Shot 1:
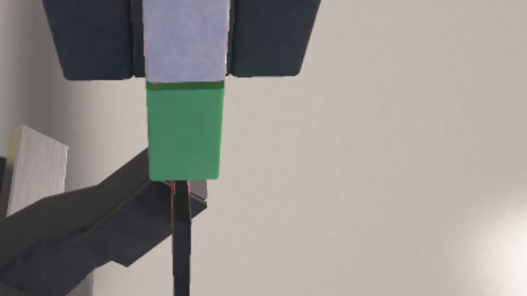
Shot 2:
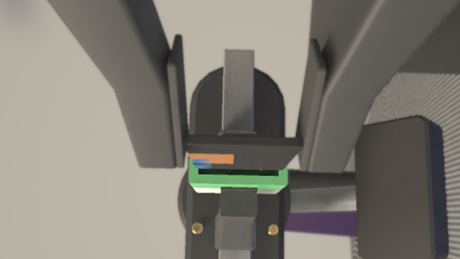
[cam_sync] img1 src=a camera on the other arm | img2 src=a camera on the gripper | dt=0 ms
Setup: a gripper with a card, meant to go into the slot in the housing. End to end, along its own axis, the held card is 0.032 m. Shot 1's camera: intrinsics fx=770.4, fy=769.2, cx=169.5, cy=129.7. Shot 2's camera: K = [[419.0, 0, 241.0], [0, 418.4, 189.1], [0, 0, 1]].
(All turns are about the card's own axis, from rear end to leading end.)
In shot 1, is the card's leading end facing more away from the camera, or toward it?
Toward
